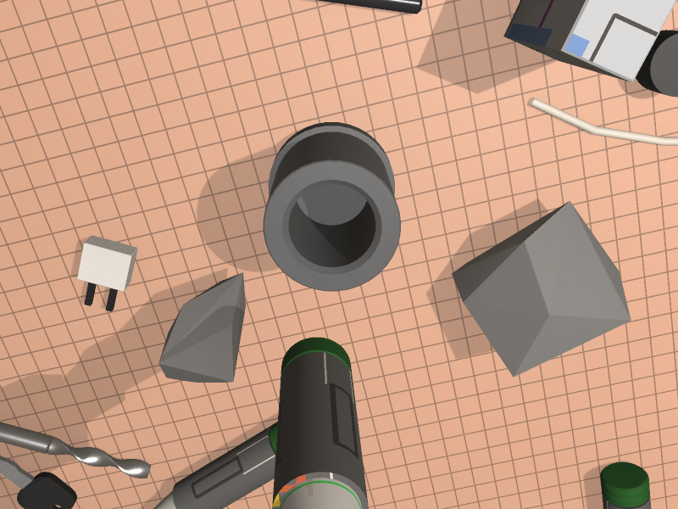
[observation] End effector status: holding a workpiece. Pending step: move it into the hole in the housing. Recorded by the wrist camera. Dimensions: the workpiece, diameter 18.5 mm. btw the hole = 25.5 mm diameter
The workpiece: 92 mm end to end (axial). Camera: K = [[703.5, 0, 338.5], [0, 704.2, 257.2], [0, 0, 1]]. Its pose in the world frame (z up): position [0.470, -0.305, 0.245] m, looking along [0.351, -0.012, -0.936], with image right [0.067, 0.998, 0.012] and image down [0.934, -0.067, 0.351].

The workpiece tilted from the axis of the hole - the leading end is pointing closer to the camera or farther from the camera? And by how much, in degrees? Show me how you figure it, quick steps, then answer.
If it were straight, the workpiece would be seen about 29° from end-on
It's seen about 29° from end-on
Its back end leans 29 - 29 = 0°
Answer: 0 degrees
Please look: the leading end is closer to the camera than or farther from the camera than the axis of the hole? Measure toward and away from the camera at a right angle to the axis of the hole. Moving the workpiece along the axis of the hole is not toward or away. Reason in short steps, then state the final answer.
Leading end at [316, 366], hole at [332, 228]
Gap along the axis ≈ 28.3 mm
Pushed straight in, it lands at [317, 320]
Its miss has a component of 92.1 px farther from the camera
Scale that way ≈ 3.13 px/mm
Offset = 92.1 / 3.13 = 29.4 mm
Answer: farther
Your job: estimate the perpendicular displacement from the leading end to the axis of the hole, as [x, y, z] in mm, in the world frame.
[-29.0, 6.4, 0.0]
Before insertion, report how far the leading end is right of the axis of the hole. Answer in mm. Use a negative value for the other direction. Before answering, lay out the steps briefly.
Leading end at [316, 366], hole at [332, 228]
Gap along the axis ≈ 28.3 mm
Pushed straight in, it lands at [317, 320]
Its miss has a component of 12.6 px left
Scale that way ≈ 3.37 px/mm
Offset = 12.6 / 3.37 = 3.7 mm
Answer: -3.7
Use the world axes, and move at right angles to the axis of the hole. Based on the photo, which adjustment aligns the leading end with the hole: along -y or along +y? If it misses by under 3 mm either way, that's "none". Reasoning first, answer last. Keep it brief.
Move right ≈ 3.7 mm, along [0.09, 1.00, 0.00]
Move farther from the camera ≈ -29.5 mm, along [1.00, -0.09, 0.00]
y: 3.7 × 1.0 + -29.5 × -0.09 = 6.4 mm
Answer: +y
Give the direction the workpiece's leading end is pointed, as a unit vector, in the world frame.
[0.00, -0.03, -1.00]
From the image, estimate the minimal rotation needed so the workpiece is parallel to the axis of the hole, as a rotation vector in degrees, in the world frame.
[2, 0, 0]
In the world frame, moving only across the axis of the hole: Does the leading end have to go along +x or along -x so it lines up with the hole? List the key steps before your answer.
Move right ≈ 3.7 mm, along [0.09, 1.00, 0.00]
Move farther from the camera ≈ -29.5 mm, along [1.00, -0.09, 0.00]
x: 3.7 × 0.09 + -29.5 × 1.0 = -29.2 mm
Answer: -x
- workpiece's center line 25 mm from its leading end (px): [317, 419]
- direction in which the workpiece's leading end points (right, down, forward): [-0.04, -0.35, 0.94]
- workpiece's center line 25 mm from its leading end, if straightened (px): [314, 419]
